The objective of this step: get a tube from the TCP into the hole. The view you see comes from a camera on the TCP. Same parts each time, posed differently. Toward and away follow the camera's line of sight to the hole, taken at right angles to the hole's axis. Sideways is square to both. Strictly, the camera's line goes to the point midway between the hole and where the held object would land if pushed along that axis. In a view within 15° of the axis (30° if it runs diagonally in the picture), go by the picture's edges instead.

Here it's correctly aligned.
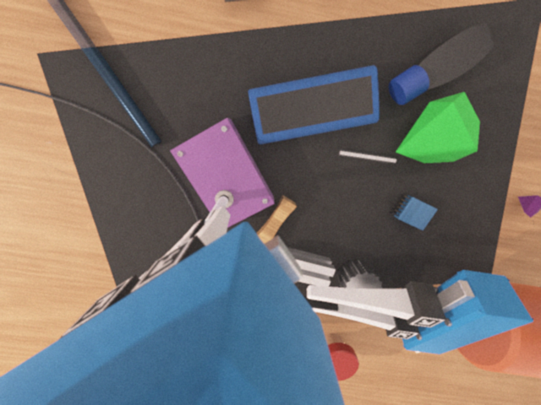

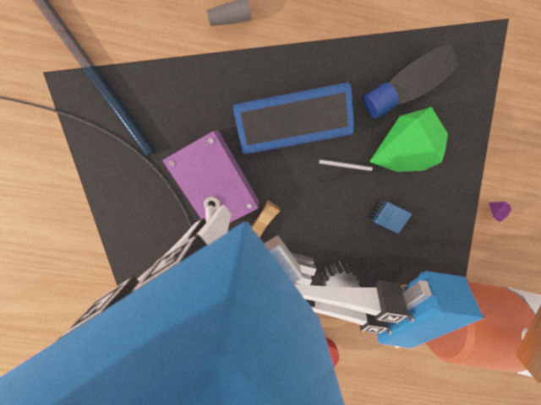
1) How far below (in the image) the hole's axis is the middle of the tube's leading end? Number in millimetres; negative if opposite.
-2
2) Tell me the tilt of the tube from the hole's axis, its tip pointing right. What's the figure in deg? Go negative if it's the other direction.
-15
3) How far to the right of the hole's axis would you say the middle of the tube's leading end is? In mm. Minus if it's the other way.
4
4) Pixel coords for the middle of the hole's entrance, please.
(211, 204)
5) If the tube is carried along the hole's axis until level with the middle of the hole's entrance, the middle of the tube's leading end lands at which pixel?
(215, 201)

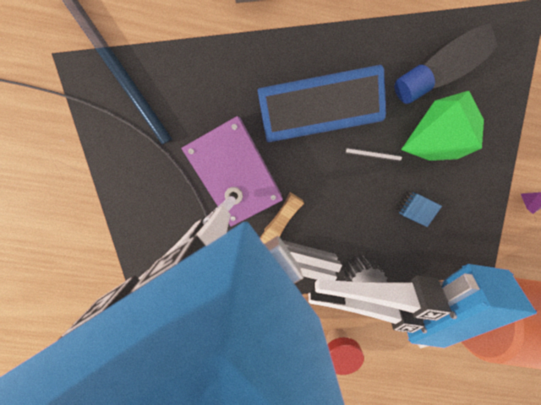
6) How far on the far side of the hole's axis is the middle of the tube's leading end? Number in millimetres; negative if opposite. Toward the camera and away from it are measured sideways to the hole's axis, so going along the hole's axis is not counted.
2
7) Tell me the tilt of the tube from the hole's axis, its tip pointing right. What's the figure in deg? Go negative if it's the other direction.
8
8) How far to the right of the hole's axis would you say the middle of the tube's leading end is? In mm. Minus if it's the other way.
0
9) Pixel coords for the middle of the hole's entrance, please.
(233, 196)
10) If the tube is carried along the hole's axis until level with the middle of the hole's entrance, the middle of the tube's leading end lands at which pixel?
(232, 198)

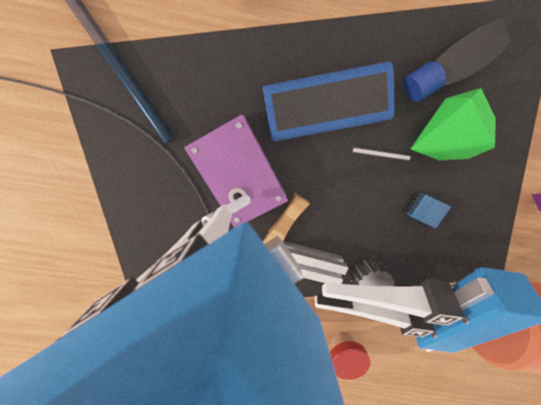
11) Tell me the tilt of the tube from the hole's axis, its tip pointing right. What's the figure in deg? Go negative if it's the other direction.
24
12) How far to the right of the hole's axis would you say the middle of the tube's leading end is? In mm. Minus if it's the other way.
7
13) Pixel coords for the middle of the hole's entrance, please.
(237, 196)
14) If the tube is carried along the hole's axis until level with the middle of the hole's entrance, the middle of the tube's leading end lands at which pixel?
(247, 197)

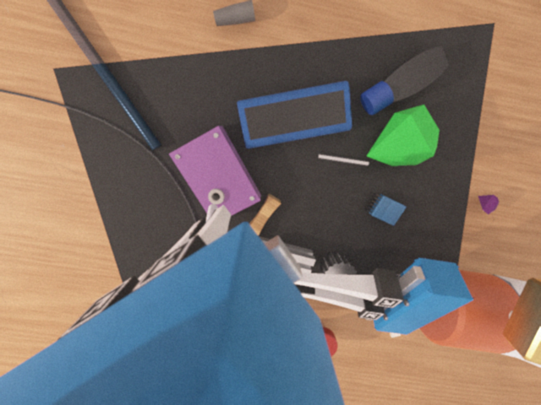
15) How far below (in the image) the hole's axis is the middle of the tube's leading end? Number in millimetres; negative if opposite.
1
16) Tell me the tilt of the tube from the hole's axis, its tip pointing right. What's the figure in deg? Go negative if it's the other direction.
-11
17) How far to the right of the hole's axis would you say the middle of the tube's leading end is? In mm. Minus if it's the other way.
4
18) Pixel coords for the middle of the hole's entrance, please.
(216, 196)
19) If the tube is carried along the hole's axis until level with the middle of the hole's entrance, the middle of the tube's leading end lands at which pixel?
(220, 197)

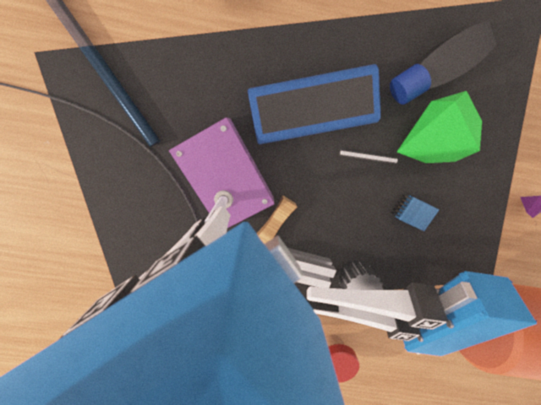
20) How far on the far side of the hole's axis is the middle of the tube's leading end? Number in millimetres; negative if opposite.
0
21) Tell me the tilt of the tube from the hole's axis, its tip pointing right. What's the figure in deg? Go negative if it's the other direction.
0
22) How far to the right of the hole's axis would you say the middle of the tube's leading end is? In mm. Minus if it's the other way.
0
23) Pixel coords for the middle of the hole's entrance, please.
(223, 200)
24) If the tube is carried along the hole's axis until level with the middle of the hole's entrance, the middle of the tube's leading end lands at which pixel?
(223, 200)

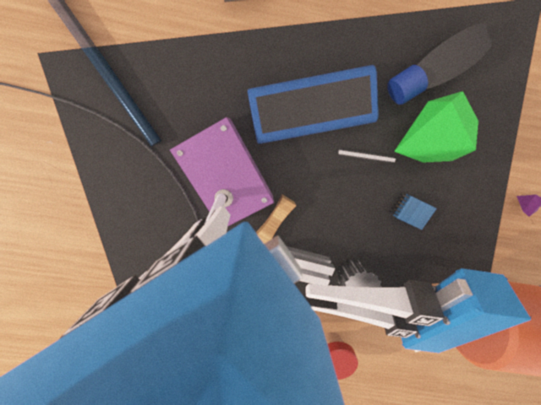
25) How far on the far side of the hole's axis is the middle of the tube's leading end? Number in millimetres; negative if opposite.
-1
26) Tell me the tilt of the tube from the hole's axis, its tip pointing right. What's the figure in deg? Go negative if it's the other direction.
-4
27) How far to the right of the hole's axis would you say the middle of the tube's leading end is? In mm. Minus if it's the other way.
-2
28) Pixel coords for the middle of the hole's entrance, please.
(223, 198)
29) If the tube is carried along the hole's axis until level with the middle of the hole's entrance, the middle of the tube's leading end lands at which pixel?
(222, 196)

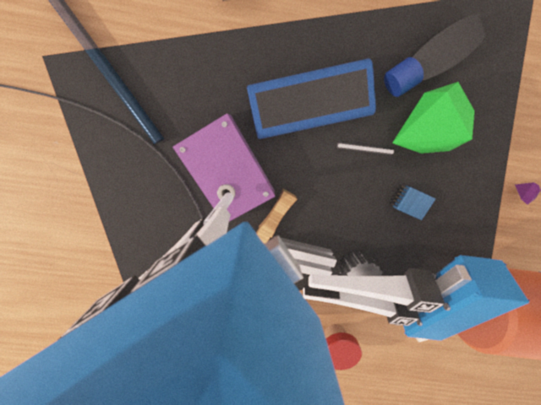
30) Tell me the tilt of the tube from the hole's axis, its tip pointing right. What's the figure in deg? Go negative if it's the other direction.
3
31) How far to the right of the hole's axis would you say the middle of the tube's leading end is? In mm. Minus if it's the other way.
3
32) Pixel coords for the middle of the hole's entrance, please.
(226, 193)
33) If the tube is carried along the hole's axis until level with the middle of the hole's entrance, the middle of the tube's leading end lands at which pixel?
(230, 193)
